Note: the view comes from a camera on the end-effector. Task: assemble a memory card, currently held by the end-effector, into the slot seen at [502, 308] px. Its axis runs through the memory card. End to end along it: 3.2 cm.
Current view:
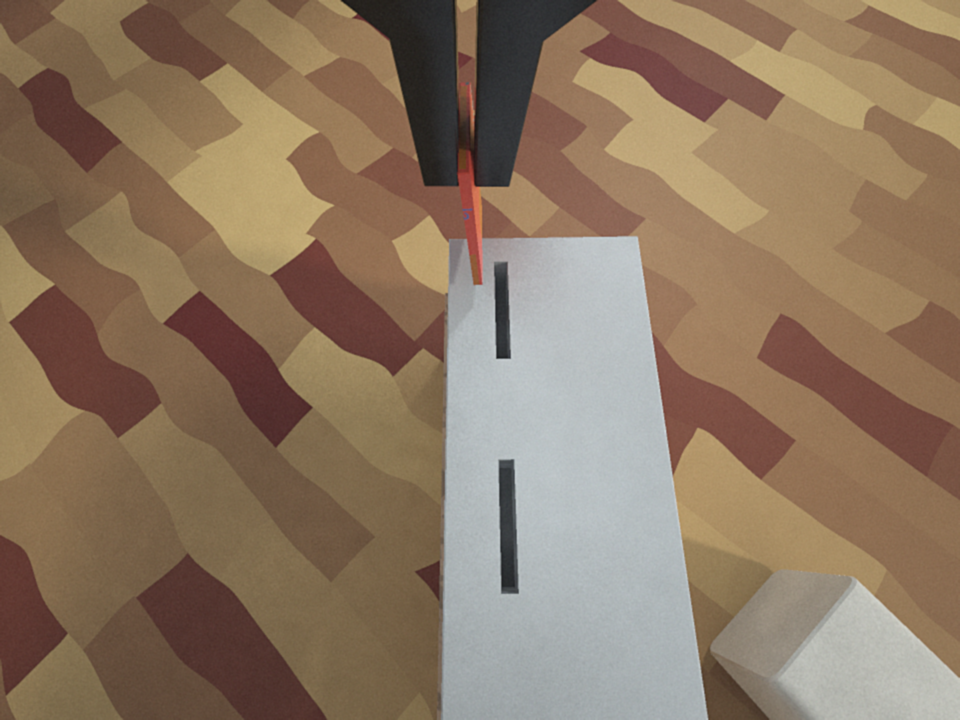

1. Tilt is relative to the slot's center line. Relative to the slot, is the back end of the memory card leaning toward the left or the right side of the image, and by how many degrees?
Toward the left side, 3.5 degrees
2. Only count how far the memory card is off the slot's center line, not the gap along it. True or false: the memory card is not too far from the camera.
False
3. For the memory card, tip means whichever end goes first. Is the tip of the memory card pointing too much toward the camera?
Yes
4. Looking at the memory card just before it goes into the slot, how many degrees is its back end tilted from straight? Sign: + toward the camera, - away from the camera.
-5.5°
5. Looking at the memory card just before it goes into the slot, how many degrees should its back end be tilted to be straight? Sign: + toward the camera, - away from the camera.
+5.5°
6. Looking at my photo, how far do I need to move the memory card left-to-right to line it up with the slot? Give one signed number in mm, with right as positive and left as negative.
+6.0 mm
